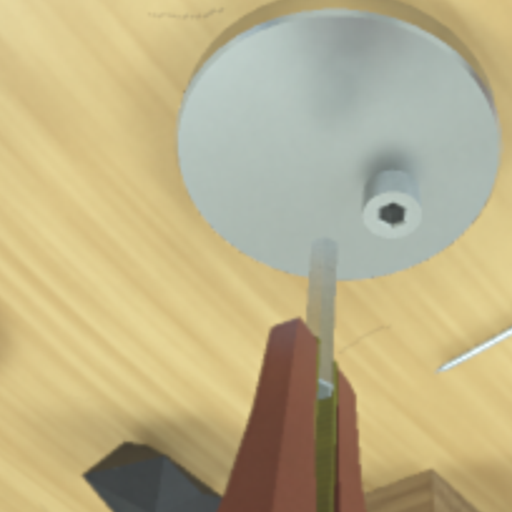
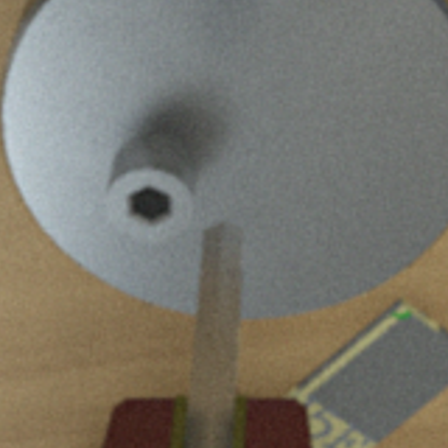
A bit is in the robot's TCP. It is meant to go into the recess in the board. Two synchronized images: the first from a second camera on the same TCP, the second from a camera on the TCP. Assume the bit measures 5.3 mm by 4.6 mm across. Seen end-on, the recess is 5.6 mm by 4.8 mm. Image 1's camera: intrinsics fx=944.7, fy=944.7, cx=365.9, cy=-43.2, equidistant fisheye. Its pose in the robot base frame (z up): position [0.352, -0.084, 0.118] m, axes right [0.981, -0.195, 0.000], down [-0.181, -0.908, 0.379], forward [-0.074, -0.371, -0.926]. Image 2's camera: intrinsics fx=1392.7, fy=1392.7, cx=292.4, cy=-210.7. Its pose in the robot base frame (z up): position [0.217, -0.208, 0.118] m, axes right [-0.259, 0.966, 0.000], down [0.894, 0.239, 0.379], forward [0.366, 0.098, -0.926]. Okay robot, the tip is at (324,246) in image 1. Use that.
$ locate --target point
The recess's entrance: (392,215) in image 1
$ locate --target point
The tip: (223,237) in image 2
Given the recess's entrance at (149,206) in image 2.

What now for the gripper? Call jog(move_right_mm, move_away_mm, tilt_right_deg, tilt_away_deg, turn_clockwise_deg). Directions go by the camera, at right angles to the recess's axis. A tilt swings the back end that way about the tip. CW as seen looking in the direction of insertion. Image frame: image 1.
jog(12.4, 5.4, 0, 0, 0)
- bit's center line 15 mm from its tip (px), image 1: (321,304)
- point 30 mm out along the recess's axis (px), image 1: (396,324)
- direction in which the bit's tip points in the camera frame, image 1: [0.00, -0.38, 0.93]
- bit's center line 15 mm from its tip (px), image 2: (217,333)
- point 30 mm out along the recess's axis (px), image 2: (123,388)
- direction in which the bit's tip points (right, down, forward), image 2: [0.00, -0.38, 0.93]
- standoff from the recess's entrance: 16.1 mm
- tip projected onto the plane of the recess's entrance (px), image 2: (229,150)
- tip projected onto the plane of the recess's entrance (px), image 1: (327,192)
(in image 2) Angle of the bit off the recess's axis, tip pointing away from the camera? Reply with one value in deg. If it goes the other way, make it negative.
0.0
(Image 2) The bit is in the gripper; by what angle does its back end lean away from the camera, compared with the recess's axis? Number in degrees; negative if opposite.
0.0
